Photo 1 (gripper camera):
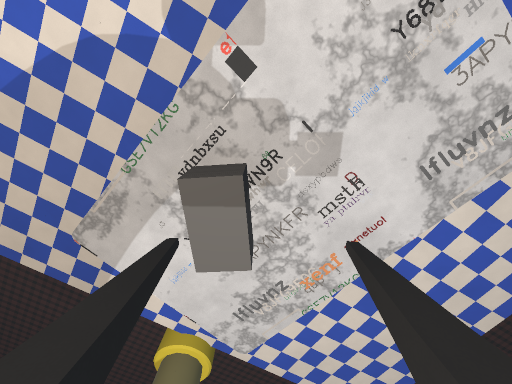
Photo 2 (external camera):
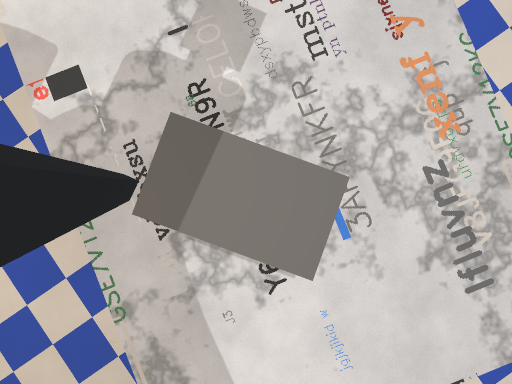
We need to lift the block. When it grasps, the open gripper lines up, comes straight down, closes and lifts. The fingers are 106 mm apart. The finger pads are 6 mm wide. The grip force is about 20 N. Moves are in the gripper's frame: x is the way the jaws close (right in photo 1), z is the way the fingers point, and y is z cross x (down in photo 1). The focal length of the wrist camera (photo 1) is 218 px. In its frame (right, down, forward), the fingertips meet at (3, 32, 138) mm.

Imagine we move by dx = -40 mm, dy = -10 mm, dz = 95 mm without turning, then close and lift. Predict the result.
It's held firmly, and lifts cleanly.

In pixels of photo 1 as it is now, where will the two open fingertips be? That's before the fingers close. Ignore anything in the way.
(172, 181) and (274, 182)
